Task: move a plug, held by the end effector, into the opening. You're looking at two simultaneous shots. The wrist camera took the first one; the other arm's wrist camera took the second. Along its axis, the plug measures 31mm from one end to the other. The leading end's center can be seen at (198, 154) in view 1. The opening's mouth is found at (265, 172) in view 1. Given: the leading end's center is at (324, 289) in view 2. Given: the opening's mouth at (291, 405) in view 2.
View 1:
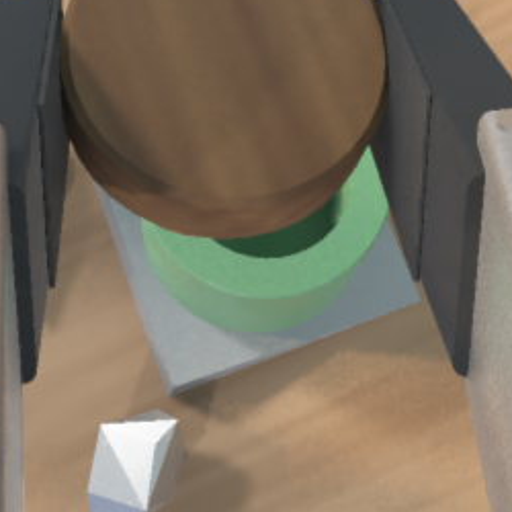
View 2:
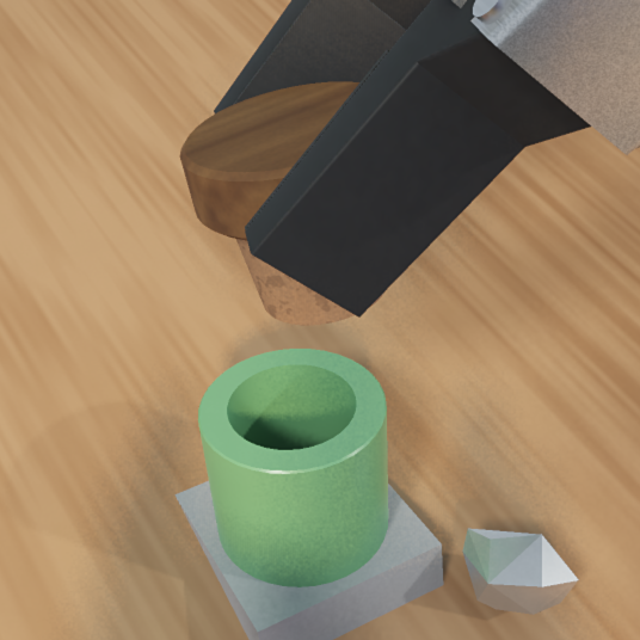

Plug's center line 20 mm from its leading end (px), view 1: (216, 89)
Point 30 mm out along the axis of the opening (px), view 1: (280, 114)
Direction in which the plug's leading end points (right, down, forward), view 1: [-0.04, 0.41, 0.91]
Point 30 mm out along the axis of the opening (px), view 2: (279, 284)
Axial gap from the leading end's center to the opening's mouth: 34.8 mm
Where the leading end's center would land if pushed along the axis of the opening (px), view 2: (334, 435)
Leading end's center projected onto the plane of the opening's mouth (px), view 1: (193, 216)

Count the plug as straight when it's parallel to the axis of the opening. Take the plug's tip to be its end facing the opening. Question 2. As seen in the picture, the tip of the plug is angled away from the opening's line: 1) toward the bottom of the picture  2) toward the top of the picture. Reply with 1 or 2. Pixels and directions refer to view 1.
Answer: 1

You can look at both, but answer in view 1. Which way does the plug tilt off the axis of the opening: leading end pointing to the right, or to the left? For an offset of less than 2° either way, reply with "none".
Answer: Left

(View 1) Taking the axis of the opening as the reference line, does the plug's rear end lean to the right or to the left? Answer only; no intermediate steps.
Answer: Right

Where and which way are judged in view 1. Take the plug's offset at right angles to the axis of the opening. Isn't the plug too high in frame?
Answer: No

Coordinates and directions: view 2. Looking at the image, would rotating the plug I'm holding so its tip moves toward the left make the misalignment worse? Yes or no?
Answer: No
